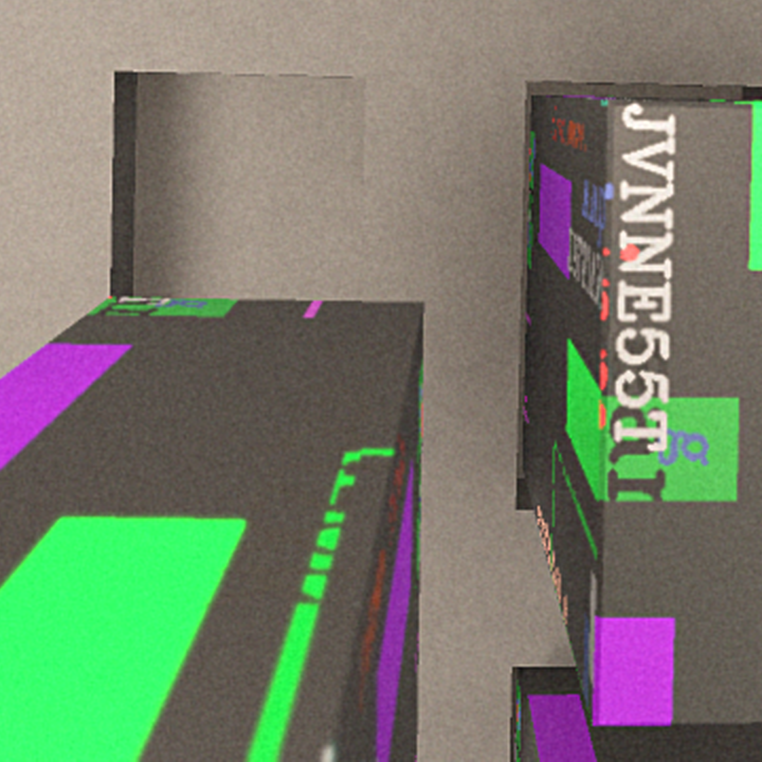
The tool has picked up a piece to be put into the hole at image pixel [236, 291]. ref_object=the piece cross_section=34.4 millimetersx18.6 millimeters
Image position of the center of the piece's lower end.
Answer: (266,579)
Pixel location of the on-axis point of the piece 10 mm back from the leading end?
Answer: (233,664)
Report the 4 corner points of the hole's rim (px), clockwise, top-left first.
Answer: (114,70), (365,77), (356,509), (105,508)
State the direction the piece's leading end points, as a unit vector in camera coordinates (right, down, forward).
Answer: [-0.01, -0.07, 1.00]
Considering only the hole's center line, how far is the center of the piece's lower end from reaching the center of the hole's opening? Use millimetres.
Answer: Hard to tell when looking along the axis: roughly 21 to 33 mm. A look from the side would help.
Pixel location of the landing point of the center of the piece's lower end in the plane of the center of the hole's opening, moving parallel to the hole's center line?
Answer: (310,437)
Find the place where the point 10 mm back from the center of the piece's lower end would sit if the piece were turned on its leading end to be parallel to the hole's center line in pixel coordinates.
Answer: (243,653)
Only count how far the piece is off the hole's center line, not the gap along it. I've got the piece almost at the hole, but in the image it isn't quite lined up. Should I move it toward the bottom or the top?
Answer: top
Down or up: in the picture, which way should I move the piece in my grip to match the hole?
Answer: up
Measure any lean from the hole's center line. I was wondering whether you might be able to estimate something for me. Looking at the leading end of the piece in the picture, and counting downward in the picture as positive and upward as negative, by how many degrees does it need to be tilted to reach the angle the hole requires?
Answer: +3.2°
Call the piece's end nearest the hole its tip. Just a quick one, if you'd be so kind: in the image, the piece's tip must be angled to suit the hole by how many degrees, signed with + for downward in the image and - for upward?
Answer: +3.2°
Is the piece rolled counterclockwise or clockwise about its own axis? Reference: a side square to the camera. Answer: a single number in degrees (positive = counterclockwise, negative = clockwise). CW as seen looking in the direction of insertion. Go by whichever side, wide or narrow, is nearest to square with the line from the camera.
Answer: +20.1
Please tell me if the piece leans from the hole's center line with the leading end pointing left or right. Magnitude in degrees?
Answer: 2.9° right
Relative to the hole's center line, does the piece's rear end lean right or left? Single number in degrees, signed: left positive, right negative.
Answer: +2.9
